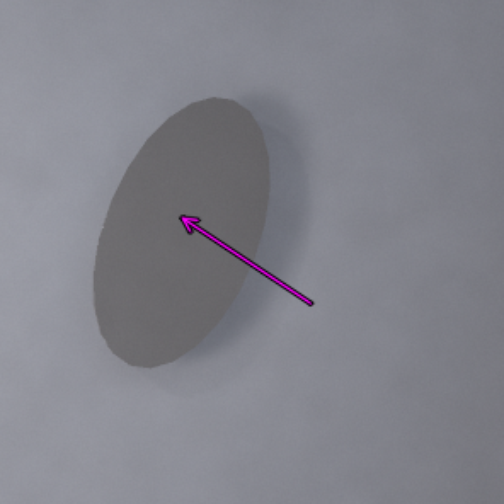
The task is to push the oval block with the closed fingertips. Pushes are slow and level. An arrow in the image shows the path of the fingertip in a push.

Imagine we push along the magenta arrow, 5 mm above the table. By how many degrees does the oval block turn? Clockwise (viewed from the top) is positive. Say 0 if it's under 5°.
-17
